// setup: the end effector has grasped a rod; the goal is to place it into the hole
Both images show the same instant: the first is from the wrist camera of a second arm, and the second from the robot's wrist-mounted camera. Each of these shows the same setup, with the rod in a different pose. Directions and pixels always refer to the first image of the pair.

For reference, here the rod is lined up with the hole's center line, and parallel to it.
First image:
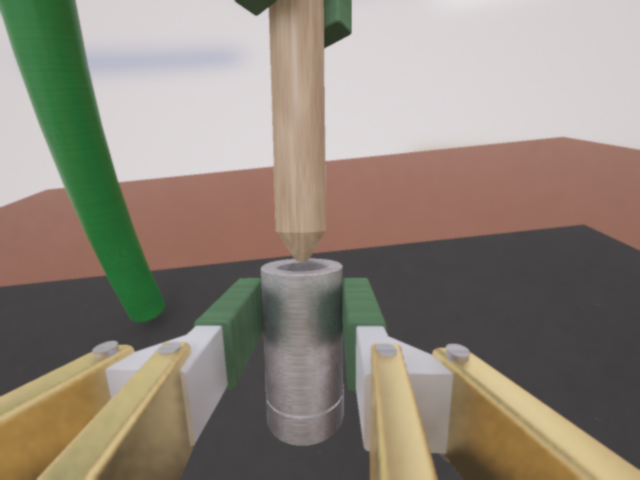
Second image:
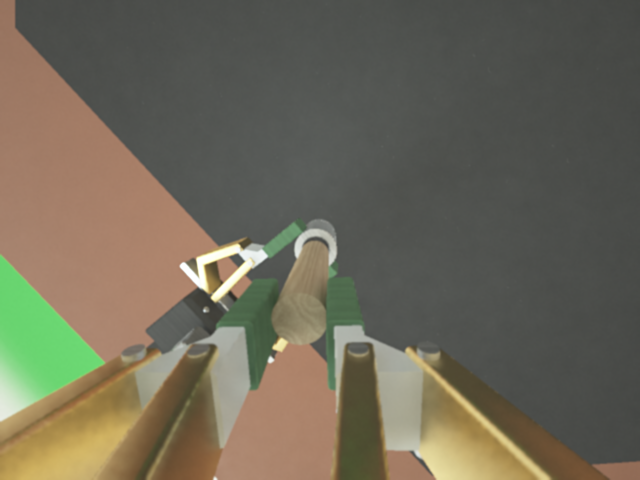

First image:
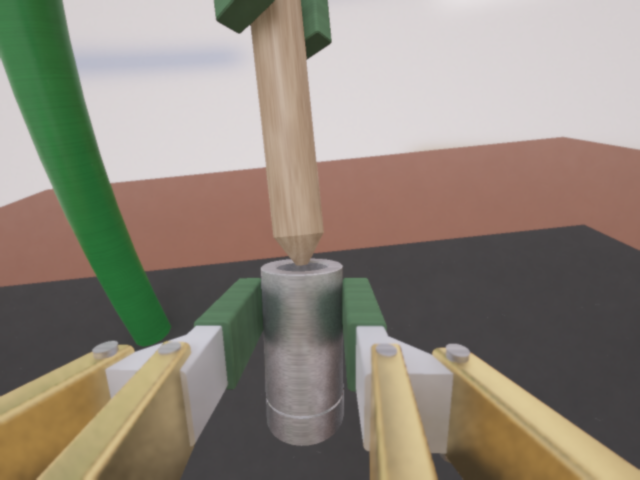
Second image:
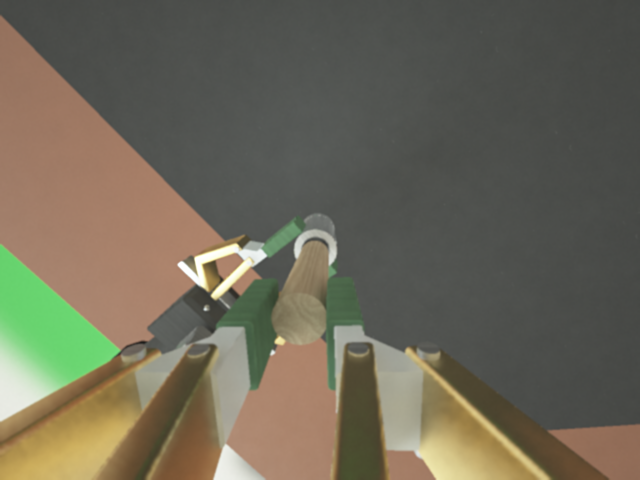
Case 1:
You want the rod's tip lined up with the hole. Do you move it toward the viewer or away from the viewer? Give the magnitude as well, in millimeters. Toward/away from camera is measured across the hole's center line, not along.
0.0 mm
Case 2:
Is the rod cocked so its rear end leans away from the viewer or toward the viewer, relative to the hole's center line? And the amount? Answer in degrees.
3.2° away

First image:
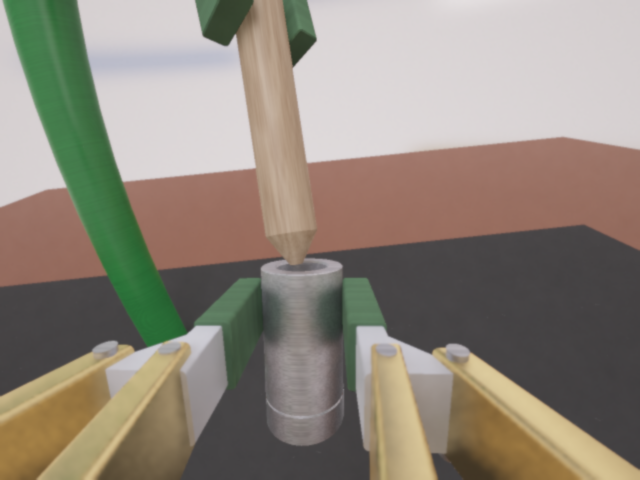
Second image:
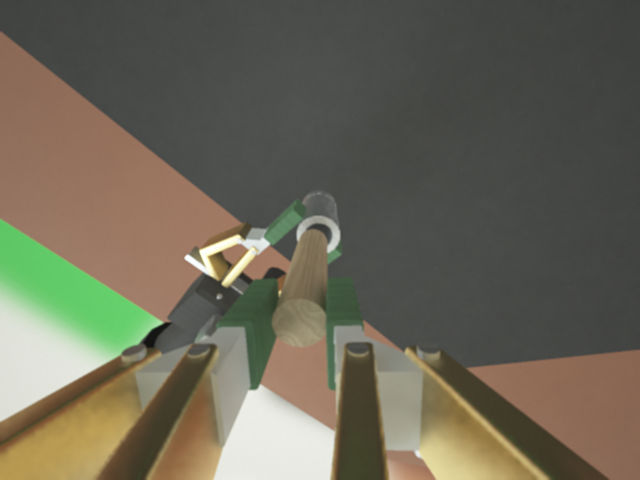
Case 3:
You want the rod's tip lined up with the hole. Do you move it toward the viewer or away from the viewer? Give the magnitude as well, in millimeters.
2.9 mm away
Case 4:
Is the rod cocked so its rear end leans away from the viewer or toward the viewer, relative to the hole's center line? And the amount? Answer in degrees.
7.1° away

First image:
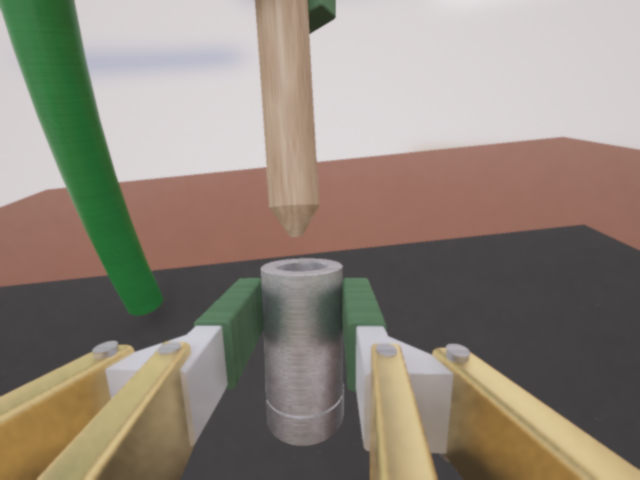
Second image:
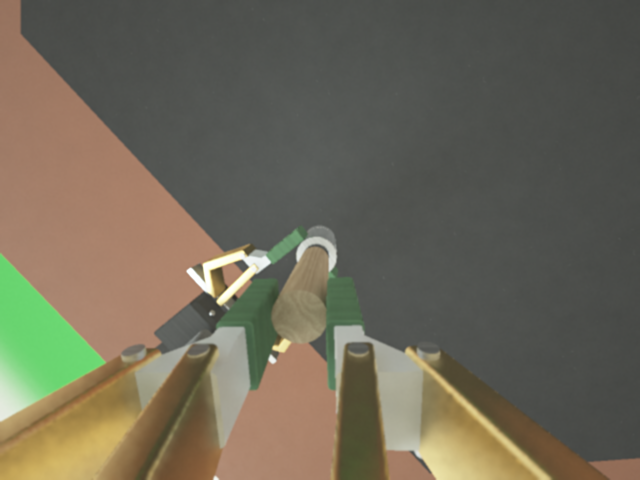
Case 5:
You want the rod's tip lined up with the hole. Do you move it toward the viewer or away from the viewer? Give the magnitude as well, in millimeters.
2.1 mm toward
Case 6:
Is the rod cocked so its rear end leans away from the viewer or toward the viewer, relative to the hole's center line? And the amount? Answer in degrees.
2.3° away

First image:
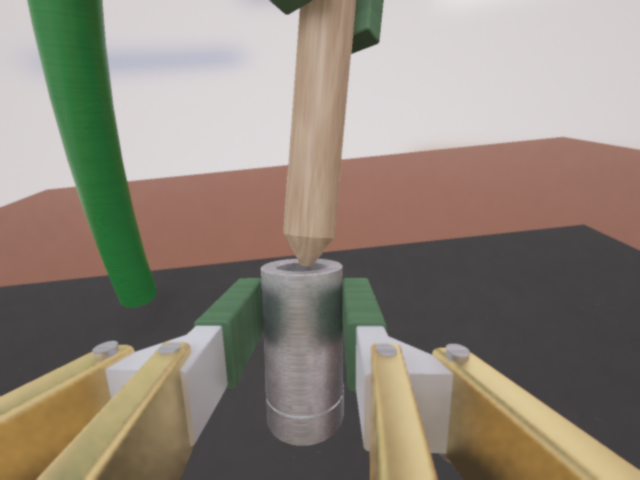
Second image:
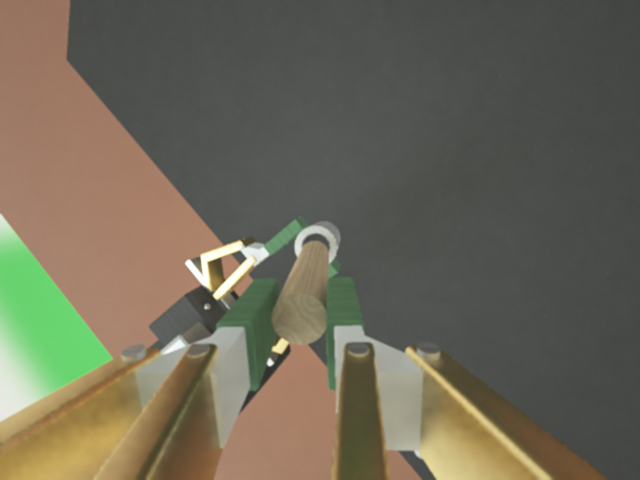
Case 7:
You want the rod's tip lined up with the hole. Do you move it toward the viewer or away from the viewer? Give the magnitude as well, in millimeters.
1.8 mm away
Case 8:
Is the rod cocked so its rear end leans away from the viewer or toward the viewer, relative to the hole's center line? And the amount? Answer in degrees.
0.1° away

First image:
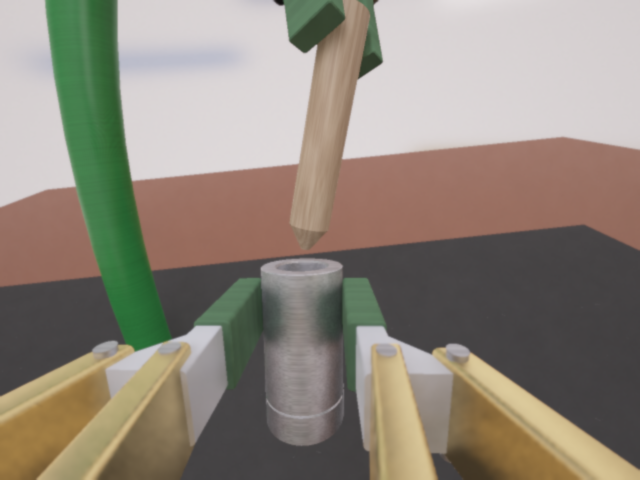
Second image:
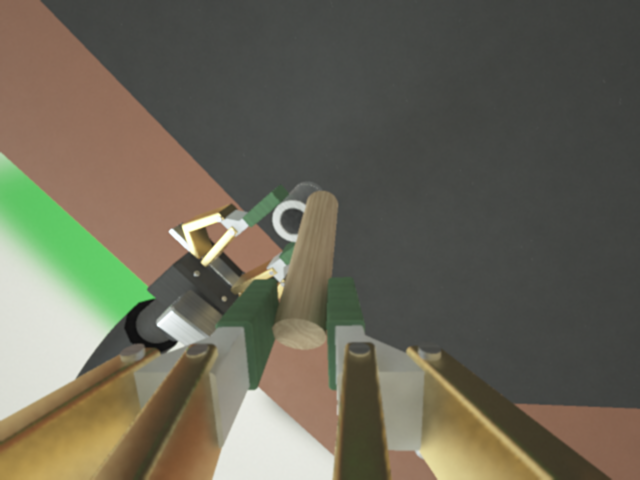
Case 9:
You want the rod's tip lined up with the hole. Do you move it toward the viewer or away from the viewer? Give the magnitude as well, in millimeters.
31.7 mm toward
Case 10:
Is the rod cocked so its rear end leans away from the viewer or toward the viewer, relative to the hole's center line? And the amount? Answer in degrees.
9.4° toward
